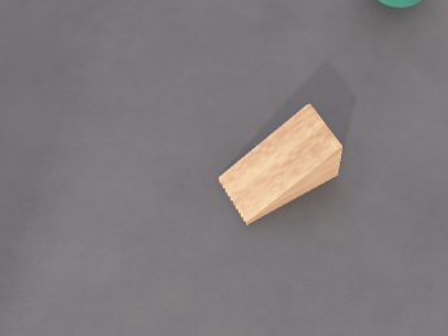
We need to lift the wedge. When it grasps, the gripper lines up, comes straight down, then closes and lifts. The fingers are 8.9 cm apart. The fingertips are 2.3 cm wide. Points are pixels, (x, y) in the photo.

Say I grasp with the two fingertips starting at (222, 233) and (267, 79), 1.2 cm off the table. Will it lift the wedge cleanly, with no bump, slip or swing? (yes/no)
no
